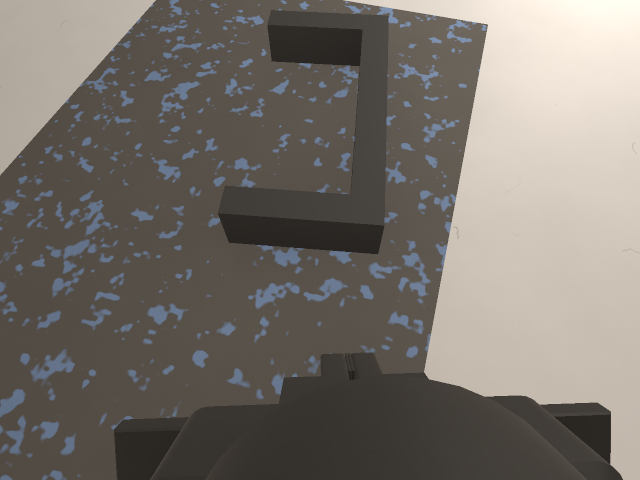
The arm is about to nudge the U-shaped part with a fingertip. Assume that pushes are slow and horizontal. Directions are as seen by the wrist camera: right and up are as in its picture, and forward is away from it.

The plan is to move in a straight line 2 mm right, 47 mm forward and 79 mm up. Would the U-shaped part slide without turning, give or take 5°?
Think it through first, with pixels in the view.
The push goes from [348, 379] to [345, 179].
In the view, it goes mostly up.
The center of mass is at [341, 117].
The push's line passes through the center of mass.
Pushing up, through the center of mass, slides it with almost no turn.
Answer: Yes.
